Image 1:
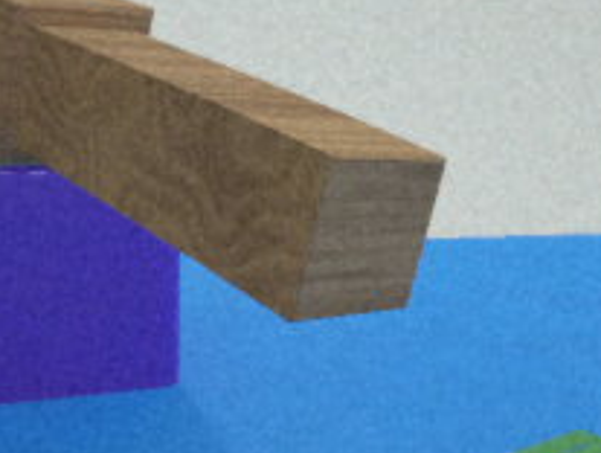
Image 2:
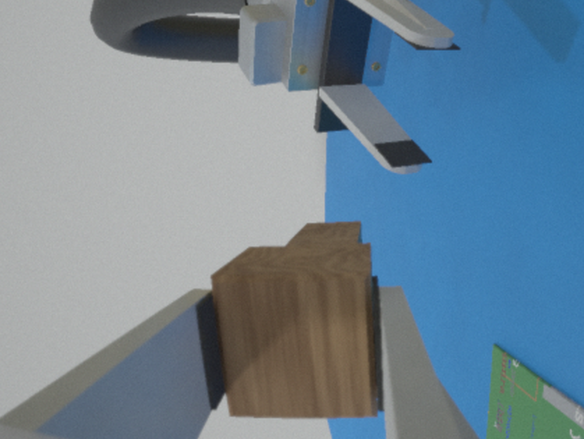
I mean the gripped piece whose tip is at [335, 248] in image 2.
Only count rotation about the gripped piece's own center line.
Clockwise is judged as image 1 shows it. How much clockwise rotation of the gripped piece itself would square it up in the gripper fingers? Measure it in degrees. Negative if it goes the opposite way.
-1

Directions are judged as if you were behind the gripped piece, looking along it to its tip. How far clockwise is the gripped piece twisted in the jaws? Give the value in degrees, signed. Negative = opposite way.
-1

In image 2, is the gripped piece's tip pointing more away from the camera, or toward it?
Away
